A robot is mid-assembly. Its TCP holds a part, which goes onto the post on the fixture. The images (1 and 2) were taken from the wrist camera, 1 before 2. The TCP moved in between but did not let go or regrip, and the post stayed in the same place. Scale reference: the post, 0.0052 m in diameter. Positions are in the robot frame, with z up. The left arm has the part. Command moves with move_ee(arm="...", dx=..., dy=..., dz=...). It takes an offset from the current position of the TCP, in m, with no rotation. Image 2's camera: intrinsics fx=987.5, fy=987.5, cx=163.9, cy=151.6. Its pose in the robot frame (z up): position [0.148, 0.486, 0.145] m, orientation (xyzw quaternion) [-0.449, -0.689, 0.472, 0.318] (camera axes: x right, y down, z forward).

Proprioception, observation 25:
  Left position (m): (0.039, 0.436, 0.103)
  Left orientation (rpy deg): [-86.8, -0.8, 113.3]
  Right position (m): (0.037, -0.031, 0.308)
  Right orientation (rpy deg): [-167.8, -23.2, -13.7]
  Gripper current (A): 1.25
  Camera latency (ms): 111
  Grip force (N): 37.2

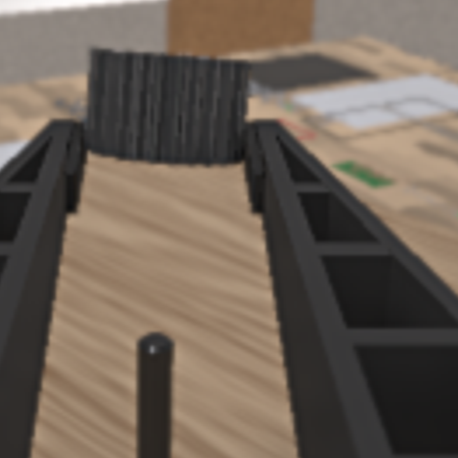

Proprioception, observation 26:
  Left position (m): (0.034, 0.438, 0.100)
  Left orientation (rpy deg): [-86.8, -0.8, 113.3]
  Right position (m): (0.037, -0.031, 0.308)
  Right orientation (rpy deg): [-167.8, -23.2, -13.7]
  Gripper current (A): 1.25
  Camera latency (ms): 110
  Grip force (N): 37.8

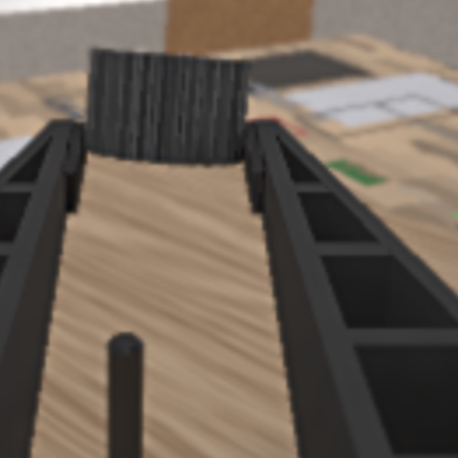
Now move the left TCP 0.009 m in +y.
move_ee(arm="left", dx=0.000, dy=0.009, dz=0.000)
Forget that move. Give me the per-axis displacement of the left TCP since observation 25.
(-0.005, 0.002, -0.003)
